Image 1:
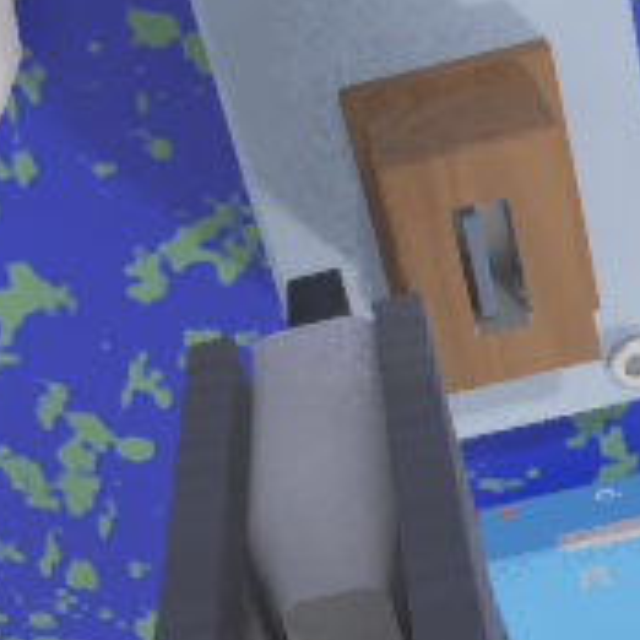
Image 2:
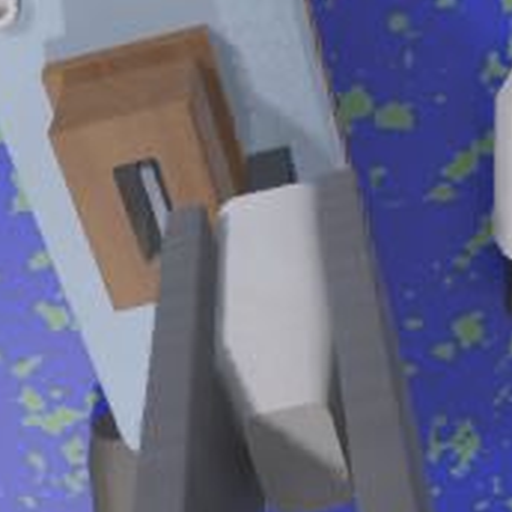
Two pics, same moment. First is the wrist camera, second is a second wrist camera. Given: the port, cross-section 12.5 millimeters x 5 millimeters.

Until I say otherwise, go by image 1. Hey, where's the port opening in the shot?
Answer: (492,268)

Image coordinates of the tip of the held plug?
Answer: (330,334)

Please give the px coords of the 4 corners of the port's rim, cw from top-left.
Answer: (448,210), (507,196), (534,324), (478,337)

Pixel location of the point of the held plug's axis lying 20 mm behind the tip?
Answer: (339,465)

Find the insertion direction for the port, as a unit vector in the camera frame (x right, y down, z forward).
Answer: [-0.02, -0.45, 0.89]

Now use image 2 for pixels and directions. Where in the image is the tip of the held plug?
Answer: (281,199)

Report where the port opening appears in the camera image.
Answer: (150,212)

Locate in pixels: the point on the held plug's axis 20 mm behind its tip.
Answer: (288,305)

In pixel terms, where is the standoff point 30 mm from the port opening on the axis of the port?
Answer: (128,379)

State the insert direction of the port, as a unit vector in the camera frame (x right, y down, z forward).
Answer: [-0.03, -0.45, 0.89]

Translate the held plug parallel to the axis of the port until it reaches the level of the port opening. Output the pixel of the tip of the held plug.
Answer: (280,179)

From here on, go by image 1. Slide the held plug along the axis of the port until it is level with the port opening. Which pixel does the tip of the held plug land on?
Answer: (329,309)

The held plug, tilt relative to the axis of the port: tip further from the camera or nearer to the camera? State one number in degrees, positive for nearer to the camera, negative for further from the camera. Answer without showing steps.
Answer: 0.1

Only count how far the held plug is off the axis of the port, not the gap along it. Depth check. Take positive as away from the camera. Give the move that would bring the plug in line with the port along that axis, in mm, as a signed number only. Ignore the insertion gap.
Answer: -1.2

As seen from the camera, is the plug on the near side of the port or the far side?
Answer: far

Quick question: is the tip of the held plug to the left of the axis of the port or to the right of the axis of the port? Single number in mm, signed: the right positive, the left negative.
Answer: -14.5
